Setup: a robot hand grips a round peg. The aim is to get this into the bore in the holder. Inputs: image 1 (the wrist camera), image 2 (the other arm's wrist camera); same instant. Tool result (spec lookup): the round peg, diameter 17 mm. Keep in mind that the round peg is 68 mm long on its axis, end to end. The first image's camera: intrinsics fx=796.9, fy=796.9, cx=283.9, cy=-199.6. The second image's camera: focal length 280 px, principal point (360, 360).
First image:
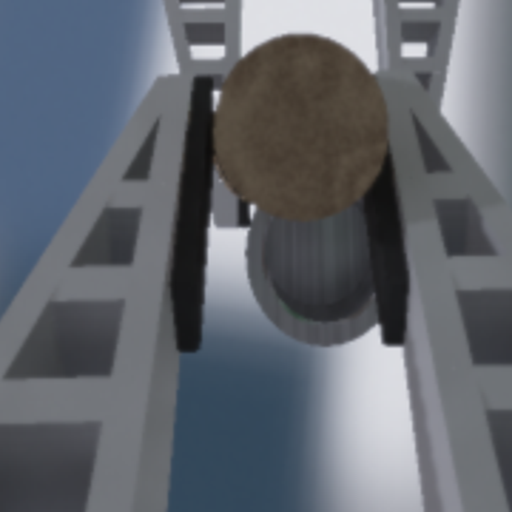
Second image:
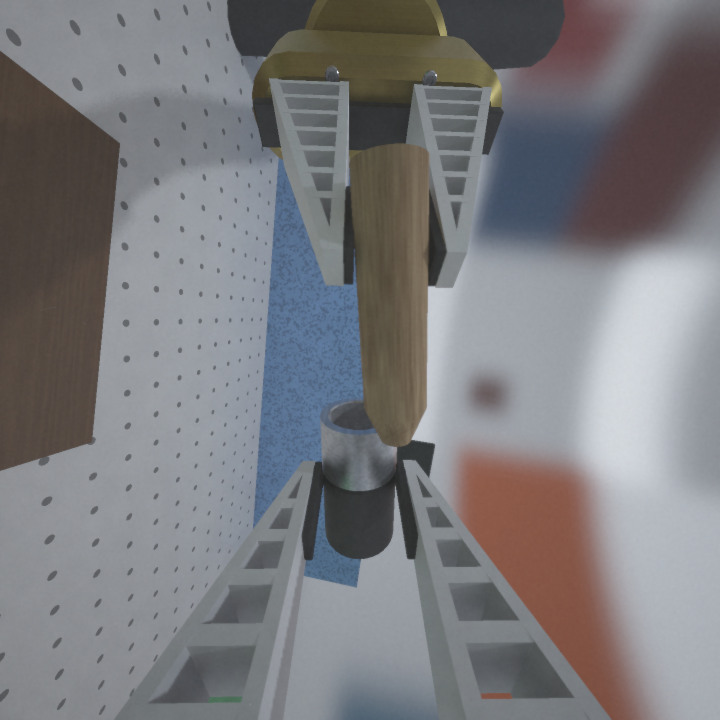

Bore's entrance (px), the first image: (324, 252)
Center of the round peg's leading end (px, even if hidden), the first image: (262, 149)
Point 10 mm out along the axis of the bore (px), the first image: (328, 257)
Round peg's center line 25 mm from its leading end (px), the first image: (272, 142)
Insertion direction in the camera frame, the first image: [-0.02, 0.43, 0.90]
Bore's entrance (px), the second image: (359, 413)
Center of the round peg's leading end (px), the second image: (395, 437)
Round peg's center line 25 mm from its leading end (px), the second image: (393, 353)
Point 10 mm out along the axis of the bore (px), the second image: (359, 386)
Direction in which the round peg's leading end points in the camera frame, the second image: [0.06, 0.95, 0.29]
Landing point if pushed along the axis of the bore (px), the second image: (395, 439)
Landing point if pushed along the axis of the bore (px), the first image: (262, 149)

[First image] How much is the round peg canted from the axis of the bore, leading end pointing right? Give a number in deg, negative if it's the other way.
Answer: -3

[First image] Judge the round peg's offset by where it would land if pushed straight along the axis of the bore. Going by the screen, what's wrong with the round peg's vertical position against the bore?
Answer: It's high

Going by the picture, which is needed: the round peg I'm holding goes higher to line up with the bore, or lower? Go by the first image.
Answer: lower

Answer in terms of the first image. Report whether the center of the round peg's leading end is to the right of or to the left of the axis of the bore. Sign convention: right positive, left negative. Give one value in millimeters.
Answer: -10
